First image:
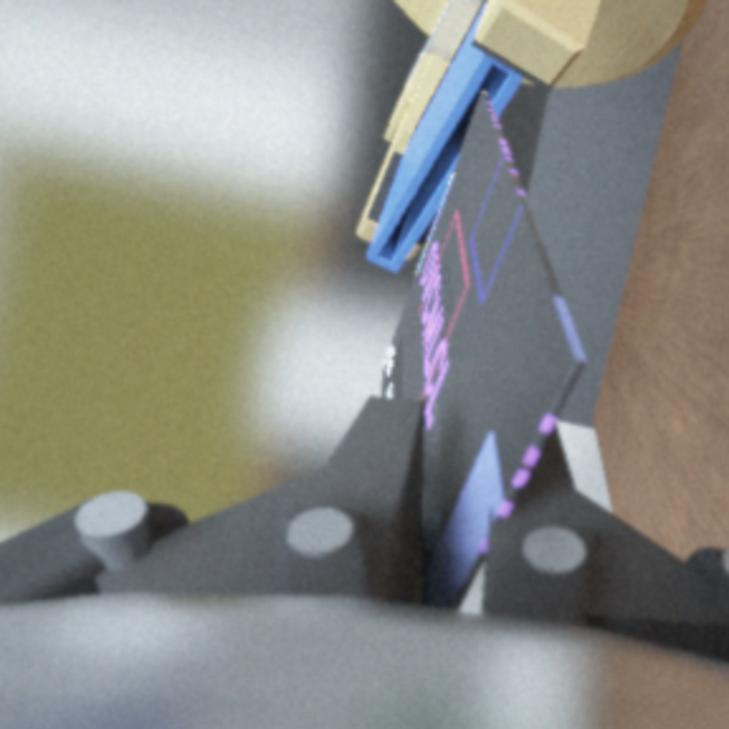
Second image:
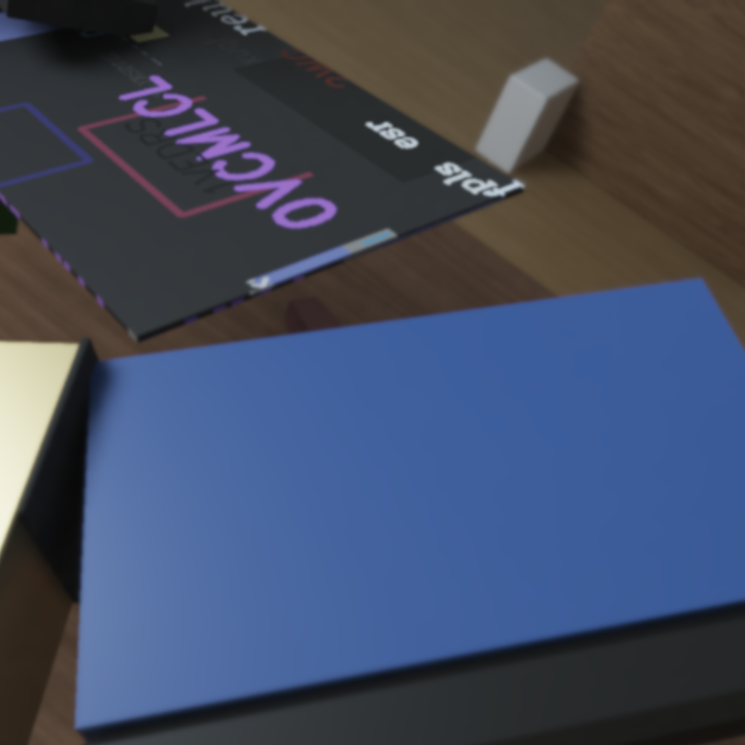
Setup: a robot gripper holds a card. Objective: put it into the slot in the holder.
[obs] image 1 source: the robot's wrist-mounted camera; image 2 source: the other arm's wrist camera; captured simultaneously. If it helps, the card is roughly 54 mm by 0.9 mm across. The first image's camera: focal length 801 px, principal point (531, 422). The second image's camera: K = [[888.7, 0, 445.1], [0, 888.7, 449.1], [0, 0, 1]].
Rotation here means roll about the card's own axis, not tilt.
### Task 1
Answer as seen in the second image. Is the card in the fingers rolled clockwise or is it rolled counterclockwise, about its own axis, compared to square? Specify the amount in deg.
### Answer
counterclockwise, 17.4 deg
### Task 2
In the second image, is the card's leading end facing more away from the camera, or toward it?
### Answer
toward
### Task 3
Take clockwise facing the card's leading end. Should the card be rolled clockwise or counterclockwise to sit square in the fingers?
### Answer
clockwise
